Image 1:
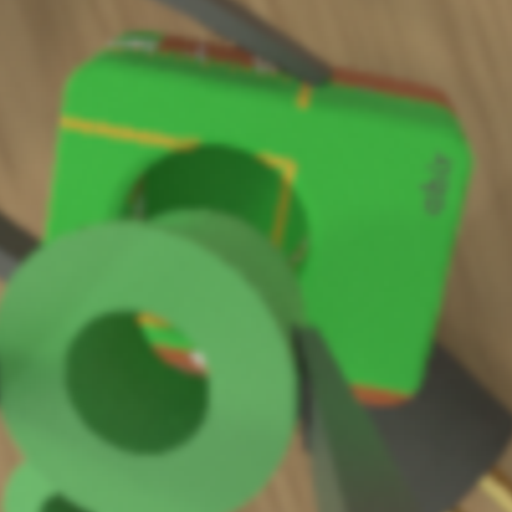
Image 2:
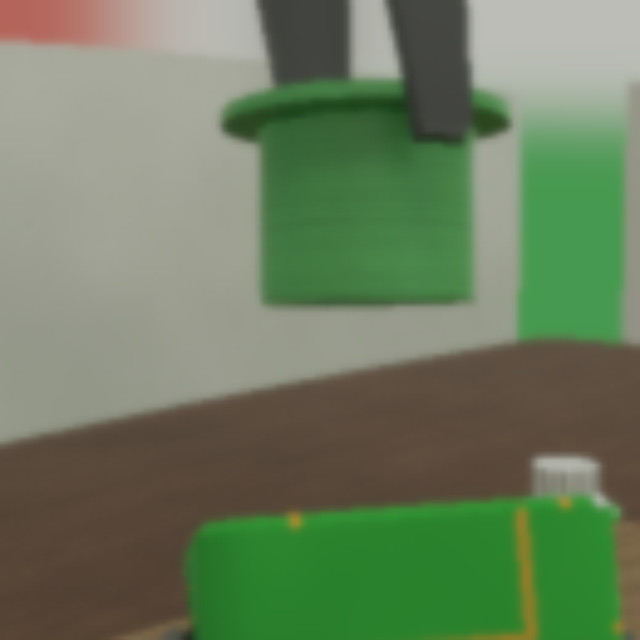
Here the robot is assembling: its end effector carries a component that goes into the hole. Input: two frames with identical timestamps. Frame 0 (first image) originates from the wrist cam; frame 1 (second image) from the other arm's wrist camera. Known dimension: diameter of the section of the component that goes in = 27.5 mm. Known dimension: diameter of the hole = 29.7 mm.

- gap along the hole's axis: 28.0 mm
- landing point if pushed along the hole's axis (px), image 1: [224, 247]
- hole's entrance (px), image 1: [211, 241]
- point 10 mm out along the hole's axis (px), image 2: [378, 440]
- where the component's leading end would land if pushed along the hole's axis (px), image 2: [385, 522]
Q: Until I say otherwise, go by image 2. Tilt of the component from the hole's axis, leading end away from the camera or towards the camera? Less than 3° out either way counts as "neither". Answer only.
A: away
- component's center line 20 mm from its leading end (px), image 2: [366, 147]
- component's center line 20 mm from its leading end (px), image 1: [150, 368]
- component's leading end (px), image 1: [203, 312]
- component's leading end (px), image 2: [368, 302]
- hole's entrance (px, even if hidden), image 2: [384, 521]
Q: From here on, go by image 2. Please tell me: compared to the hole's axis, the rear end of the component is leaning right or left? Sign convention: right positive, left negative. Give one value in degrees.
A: +4
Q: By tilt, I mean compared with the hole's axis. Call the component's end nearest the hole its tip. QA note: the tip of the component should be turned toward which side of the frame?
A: Right
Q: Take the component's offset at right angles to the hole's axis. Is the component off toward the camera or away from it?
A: away
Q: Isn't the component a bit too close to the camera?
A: No
